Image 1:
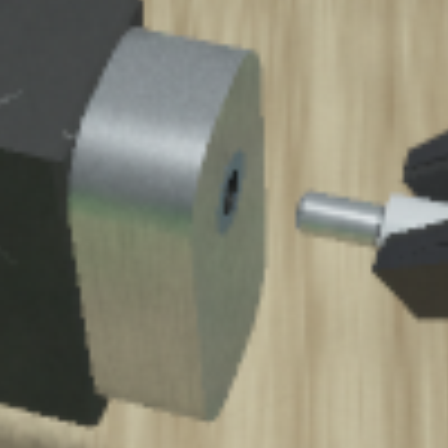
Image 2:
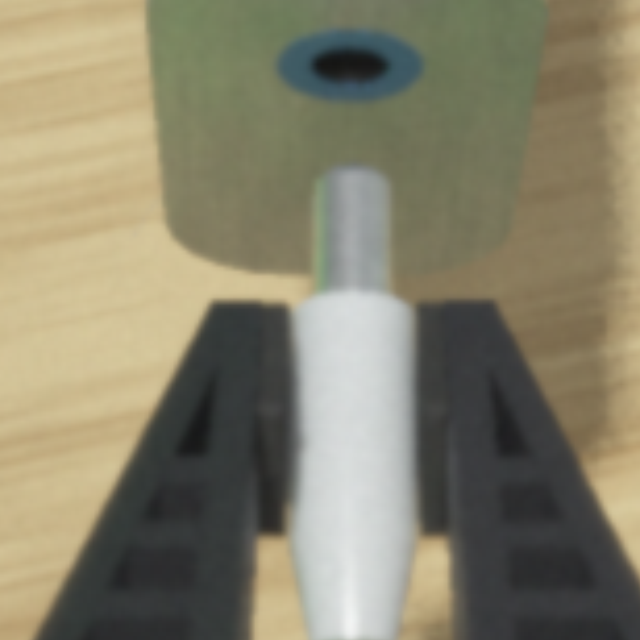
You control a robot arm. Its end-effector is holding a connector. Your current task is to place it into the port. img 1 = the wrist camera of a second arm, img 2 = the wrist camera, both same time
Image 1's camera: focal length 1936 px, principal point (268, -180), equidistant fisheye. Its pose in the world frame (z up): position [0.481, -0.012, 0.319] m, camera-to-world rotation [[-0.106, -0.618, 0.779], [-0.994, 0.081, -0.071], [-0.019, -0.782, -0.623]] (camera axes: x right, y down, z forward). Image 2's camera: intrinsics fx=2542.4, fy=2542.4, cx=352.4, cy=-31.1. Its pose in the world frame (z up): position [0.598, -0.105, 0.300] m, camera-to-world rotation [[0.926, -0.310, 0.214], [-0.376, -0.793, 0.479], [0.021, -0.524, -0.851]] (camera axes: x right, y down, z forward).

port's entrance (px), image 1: (230, 192)
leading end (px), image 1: (299, 210)
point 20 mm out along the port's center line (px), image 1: (388, 225)
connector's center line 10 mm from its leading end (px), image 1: (378, 226)
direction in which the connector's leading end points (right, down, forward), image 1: [-0.96, -0.16, 0.23]
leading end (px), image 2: (352, 177)
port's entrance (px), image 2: (349, 66)
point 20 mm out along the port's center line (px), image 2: (348, 315)
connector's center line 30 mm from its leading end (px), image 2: (352, 582)
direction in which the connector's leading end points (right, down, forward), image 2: [0.00, -0.85, 0.52]
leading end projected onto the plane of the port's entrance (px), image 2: (353, 73)
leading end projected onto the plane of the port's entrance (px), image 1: (231, 196)
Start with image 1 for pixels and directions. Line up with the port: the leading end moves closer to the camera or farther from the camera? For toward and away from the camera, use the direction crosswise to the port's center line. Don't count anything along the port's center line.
closer
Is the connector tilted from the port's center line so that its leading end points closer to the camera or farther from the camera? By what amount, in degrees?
0°
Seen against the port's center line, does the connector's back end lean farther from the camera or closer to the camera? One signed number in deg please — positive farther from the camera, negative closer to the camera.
0
